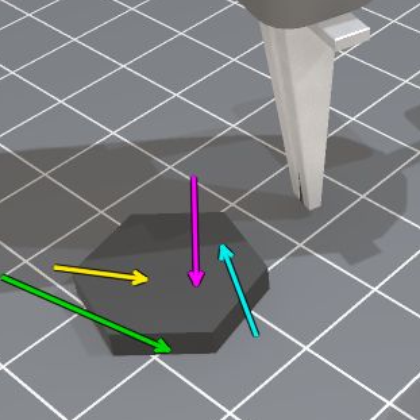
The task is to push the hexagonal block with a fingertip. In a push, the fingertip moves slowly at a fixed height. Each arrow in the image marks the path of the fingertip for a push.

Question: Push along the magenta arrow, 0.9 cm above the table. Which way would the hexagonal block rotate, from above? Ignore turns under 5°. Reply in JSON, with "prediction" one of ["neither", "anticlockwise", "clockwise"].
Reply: {"prediction": "clockwise"}
